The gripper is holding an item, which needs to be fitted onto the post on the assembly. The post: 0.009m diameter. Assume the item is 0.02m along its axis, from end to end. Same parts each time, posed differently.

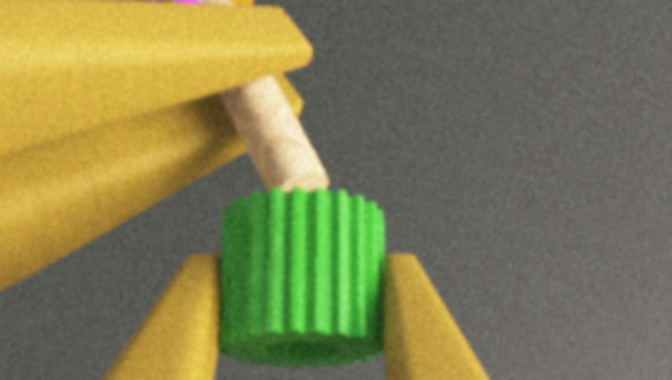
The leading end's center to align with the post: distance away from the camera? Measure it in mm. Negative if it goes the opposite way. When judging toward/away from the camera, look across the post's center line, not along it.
4
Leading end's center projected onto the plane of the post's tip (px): [286, 185]
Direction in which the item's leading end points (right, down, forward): [-0.01, -0.95, 0.31]

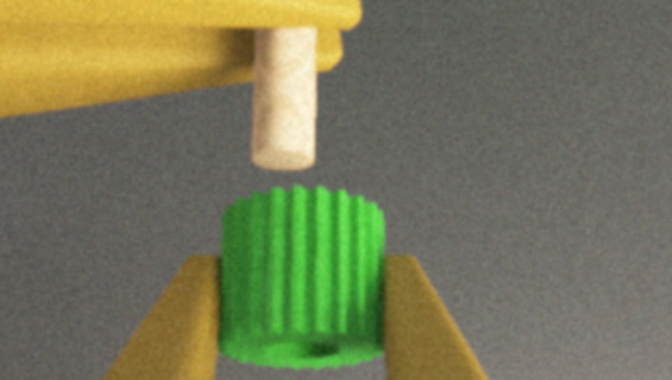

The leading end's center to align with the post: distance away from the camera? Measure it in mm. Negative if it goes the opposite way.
0
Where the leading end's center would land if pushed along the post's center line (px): [304, 161]
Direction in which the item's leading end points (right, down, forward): [-0.01, -0.95, 0.31]

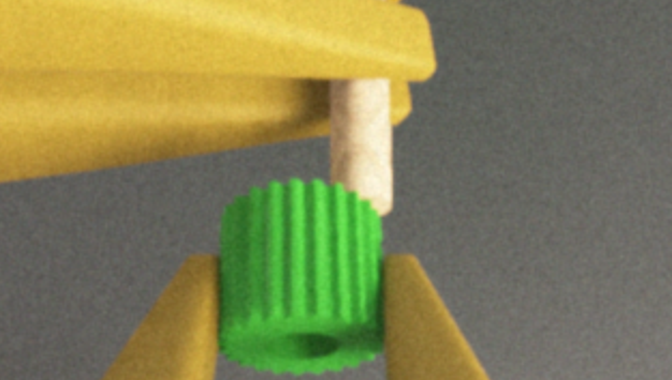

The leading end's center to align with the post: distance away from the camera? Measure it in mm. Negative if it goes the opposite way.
1
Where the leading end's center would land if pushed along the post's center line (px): [301, 205]
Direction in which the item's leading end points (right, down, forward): [-0.04, -0.90, 0.43]

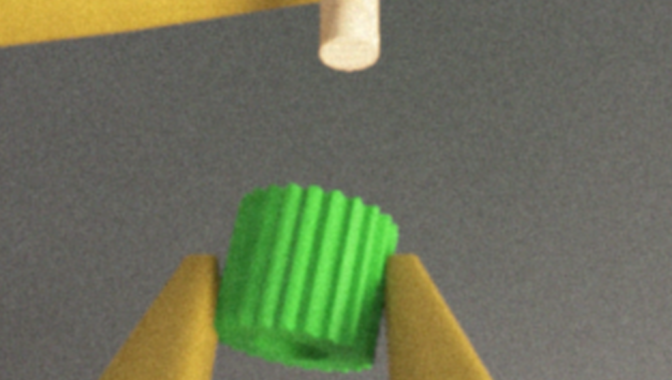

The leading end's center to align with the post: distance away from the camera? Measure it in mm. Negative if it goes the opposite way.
1
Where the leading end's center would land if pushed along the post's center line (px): [319, 51]
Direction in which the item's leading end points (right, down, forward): [0.18, -0.93, 0.32]
